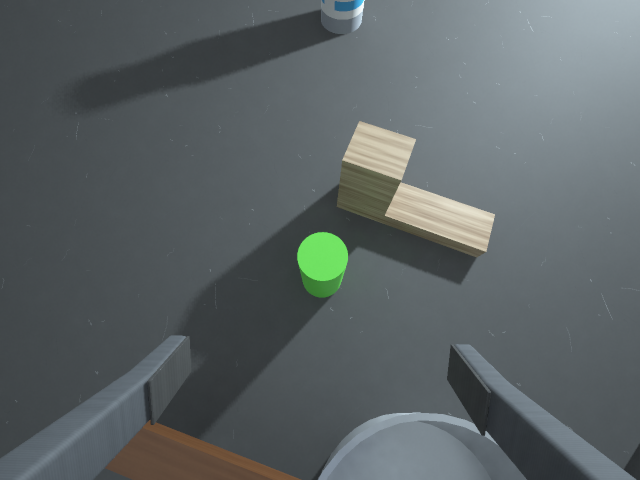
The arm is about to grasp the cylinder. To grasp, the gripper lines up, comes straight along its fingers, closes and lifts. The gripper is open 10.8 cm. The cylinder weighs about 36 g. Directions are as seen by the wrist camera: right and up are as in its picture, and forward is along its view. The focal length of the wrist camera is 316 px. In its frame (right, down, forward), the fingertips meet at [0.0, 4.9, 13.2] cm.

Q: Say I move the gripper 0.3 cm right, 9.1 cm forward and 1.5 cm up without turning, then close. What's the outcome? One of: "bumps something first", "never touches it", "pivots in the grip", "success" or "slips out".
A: success

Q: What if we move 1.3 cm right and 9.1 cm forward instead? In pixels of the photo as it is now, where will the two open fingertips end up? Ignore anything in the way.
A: [260, 307] and [413, 311]

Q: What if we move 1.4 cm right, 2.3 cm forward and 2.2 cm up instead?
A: [238, 291] and [457, 298]
